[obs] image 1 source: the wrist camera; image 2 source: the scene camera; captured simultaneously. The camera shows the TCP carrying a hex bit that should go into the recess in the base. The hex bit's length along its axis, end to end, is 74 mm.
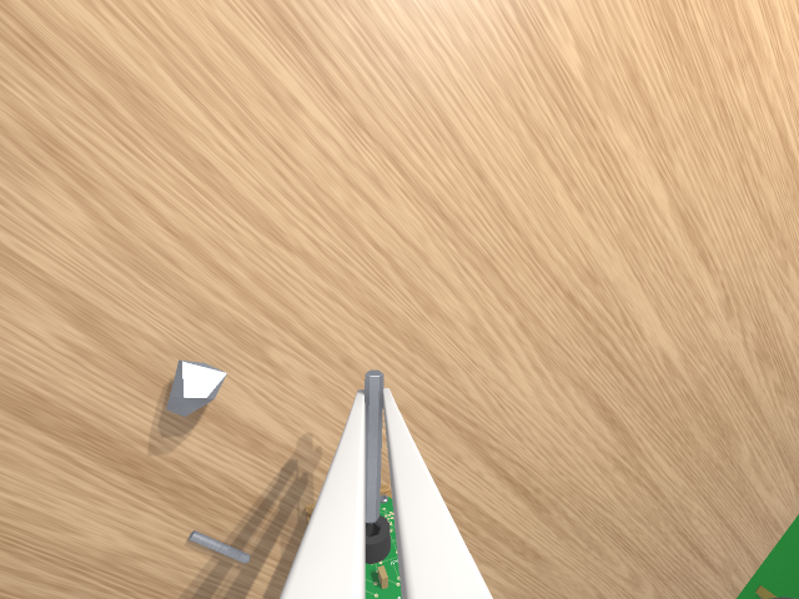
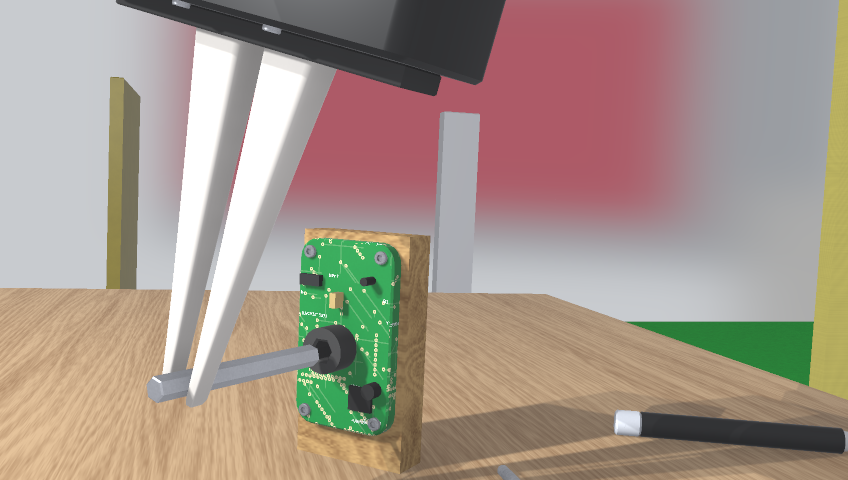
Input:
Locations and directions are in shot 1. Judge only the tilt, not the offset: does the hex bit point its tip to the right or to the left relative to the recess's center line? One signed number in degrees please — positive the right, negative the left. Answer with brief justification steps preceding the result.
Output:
Tip at (370, 517)
50 mm back along its center line: (373, 422)
If it were straight, that would be at (365, 423)
The difference has a component of 7.6 px to the right
At about 2.24 px/mm, that's 7.6 / 2.24 = 3.4 mm
Its rear end leans asin(3.4 / 50) = 4° that way, so its tip points to the left
Final answer: -4
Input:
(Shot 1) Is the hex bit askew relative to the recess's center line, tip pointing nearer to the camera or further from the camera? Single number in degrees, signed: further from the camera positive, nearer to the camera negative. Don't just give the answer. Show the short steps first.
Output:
Tip at (370, 517)
50 mm back along its center line: (373, 422)
If it were straight, that would be at (365, 423)
The difference has a component of 0.7 px further from the camera
At about 1.17 px/mm, that's 0.7 / 1.17 = 0.6 mm
Its rear end leans asin(0.6 / 50) = 1° that way, so its tip points nearer to the camera
Final answer: -1
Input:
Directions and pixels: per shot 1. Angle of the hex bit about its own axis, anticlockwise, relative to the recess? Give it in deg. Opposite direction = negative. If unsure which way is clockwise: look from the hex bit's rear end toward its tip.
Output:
-15
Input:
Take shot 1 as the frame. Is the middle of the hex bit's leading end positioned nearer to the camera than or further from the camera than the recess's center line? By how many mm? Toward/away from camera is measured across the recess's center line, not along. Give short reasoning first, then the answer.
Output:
Shot 1: tip at (370, 517), recess at (371, 528)
Shot 2: tip at (312, 355), recess at (321, 351)
Let g be the gap along the axis, d the offset away from shot 1's camera, and s the offset to the right in shot 1
s ≈ 0.1 mm
In shot 1 it looks 4.5 mm out along the axis: 0.72 g + 0.69 d = 4.5
In shot 2 it looks 0.6 mm across the axis (down is positive): 0.84 d - 0.55 s = 0.6
Solving: g = 5.5 mm, d = 0.8 mm
Final answer: further, 0.8 mm
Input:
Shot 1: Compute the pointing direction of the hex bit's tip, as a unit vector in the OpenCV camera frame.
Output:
[-0.04, 0.98, 0.22]
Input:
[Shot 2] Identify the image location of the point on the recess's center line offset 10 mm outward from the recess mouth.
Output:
(305, 355)
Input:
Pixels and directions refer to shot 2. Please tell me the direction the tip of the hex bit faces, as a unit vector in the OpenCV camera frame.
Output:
[0.54, -0.03, 0.84]
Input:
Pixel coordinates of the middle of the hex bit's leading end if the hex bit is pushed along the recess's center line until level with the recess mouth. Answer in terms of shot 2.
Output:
(320, 352)
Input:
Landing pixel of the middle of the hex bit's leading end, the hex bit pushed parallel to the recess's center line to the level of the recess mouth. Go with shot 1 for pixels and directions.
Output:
(371, 527)
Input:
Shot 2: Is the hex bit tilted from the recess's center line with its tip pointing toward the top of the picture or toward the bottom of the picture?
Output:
down
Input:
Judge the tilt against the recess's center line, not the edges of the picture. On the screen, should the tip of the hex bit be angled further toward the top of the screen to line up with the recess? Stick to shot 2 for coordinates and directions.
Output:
Yes
